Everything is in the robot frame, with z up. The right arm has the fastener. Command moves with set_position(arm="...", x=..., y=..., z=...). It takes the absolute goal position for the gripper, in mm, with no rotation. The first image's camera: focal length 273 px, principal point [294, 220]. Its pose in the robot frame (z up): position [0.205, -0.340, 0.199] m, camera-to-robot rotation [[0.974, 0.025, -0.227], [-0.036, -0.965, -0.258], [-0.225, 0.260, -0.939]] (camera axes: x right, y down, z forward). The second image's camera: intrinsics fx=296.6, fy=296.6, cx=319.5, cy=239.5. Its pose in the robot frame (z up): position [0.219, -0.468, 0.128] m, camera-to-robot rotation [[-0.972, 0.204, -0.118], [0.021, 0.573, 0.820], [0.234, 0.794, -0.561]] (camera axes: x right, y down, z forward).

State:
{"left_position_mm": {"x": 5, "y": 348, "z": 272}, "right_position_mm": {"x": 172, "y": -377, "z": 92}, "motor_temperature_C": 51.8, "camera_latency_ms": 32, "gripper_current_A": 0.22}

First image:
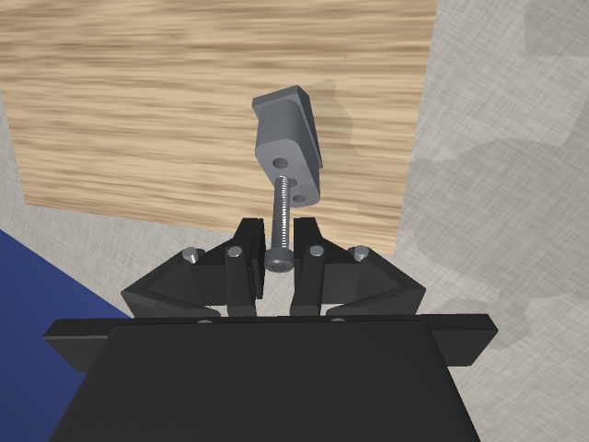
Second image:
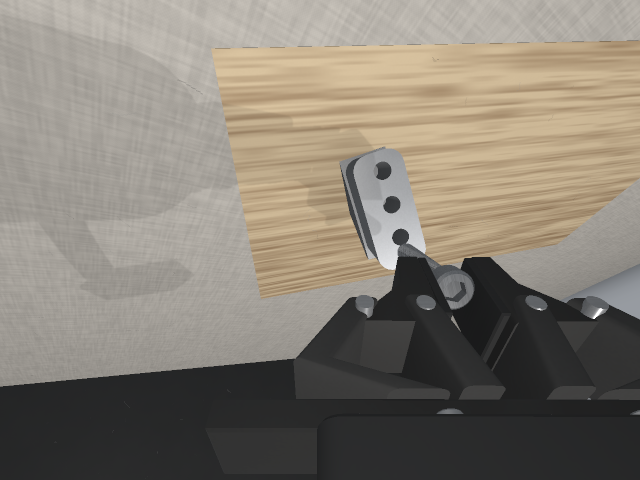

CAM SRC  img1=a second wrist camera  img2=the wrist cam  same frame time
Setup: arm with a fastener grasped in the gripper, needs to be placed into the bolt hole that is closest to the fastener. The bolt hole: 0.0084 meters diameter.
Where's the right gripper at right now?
{"x": 172, "y": -377, "z": 92}
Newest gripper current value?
0.22 A
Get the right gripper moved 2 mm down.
set_position(arm="right", x=172, y=-377, z=90)
